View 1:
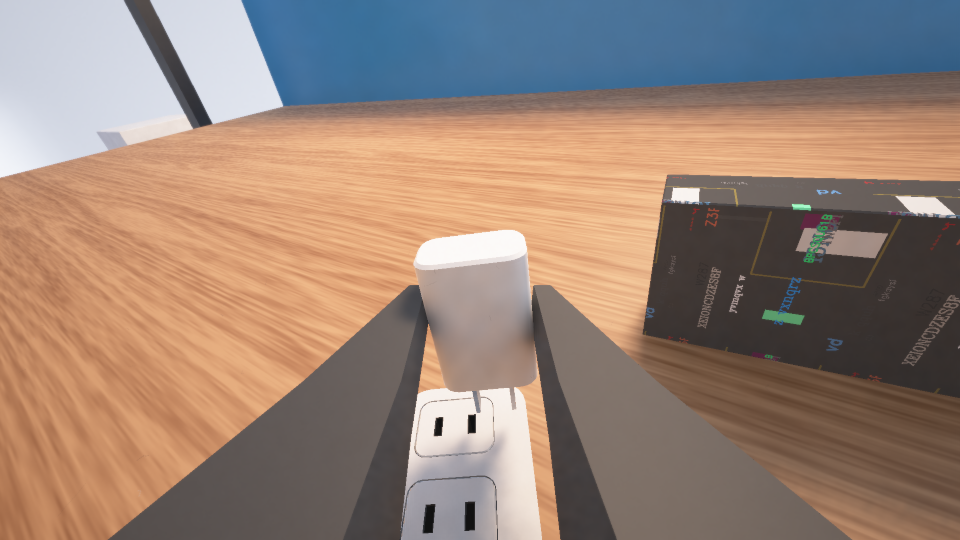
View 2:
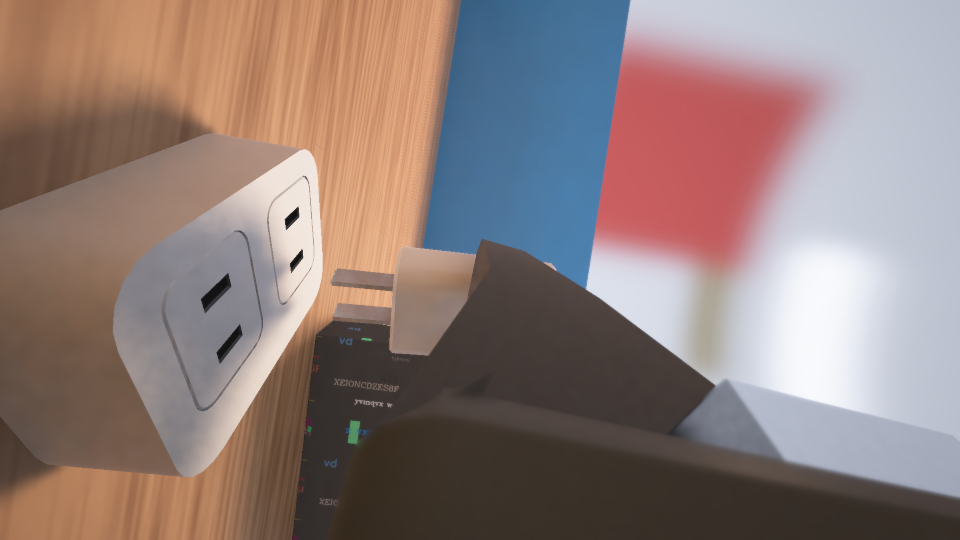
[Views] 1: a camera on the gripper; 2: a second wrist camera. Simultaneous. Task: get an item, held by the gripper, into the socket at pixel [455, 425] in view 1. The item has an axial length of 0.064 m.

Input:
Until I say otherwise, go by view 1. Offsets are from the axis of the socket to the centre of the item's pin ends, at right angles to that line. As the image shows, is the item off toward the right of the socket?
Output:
Yes
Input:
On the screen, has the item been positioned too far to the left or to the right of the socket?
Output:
It has been positioned too far to the right.
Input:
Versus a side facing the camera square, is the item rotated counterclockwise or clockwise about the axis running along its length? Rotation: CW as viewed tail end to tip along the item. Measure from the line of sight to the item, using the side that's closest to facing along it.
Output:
Clockwise
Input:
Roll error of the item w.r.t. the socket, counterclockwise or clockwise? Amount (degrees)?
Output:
0 deg
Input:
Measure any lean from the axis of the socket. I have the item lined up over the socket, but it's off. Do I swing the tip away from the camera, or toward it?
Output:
Away from the camera.
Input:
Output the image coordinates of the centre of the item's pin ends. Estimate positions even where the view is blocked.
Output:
(496, 404)
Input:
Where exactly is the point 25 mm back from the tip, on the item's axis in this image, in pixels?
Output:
(487, 352)
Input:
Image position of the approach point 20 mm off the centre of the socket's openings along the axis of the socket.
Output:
(445, 390)
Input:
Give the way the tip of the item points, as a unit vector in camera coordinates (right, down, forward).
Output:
[0.14, 0.87, 0.48]
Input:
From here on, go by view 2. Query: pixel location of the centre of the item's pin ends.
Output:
(333, 294)
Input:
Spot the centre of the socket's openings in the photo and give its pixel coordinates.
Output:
(294, 240)
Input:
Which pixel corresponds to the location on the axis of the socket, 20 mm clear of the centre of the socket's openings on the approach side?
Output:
(372, 252)
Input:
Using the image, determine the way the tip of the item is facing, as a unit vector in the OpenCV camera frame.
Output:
[-0.98, -0.11, -0.16]
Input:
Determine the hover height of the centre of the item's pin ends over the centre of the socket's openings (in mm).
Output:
9.2 mm
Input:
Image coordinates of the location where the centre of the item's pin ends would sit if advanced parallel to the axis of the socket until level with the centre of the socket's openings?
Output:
(300, 289)
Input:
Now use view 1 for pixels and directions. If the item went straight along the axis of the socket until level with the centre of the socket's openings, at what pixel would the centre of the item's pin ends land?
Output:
(499, 420)
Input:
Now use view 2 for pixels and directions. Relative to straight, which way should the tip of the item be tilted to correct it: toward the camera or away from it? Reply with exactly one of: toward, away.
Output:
away
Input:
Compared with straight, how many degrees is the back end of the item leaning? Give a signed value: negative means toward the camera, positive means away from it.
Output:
+3°
